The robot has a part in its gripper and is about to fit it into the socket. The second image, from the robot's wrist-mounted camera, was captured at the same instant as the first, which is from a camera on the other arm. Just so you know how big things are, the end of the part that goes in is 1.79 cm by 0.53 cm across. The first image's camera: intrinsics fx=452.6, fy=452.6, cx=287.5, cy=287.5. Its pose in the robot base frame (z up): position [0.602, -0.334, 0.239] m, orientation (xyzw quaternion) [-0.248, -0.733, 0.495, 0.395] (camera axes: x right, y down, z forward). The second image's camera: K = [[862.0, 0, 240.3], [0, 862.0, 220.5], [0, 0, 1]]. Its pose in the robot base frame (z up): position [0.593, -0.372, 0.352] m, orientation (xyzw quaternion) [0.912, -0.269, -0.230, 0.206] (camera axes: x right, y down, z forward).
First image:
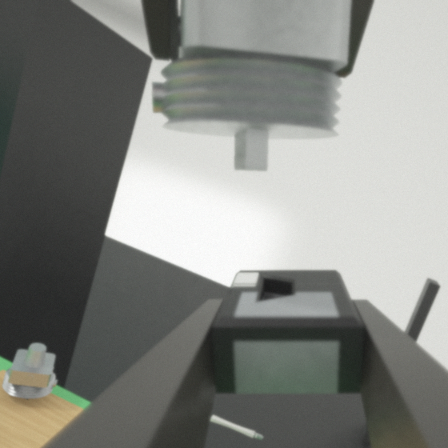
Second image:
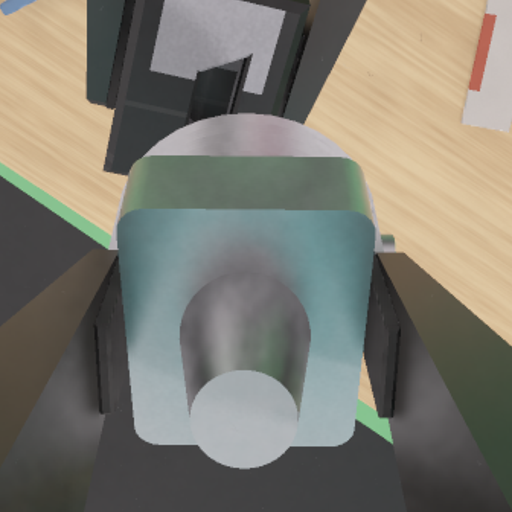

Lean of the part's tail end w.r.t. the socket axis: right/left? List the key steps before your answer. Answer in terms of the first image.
Tip at [251, 170]
30 mm back along its center line: [253, 23]
If it were straight, that would be at [247, 21]
The difference has a component of 6.1 px right
At about 4.81 px/mm, that's 6.1 / 4.81 = 1.3 mm
Its tail end leans asin(1.3 / 30) = 2° that way, so its tip points left
=> right
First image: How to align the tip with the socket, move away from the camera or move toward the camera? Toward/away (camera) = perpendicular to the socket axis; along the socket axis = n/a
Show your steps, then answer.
The first image: tip at [251, 170], socket at [276, 286]
The second image: tip at [246, 201], socket at [213, 108]
Let g be the gap along the axis, d the offset away from the first image's camera, and s the offset to the right in the first image
s ≈ -5.6 mm
In the first image it looks 26.2 mm out along the axis: 0.96 g + 0.28 d + 0.01 s = 26.2
In the second image it looks 14.5 mm out along the axis: 0.42 g + 0.89 d - 0.18 s = 14.5
Solving: g = 26.6 mm, d = 2.6 mm
=> toward
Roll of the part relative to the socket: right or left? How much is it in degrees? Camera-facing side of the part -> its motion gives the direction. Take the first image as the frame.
right, 14 deg
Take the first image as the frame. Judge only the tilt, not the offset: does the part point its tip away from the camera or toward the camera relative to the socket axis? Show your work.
Tip at [251, 170]
30 mm back along its center line: [253, 23]
If it were straight, that would be at [247, 21]
The difference has a component of 1.6 px away from the camera
At about 1.33 px/mm, that's 1.6 / 1.33 = 1.2 mm
Its tail end leans asin(1.2 / 30) = 2° that way, so its tip points toward the camera
=> toward
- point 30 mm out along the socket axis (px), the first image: [276, 155]
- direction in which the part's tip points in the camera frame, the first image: [-0.04, 0.97, 0.25]
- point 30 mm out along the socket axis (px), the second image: [214, 192]
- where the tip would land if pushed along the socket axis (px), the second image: [240, 126]
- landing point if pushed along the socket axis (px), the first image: [253, 284]
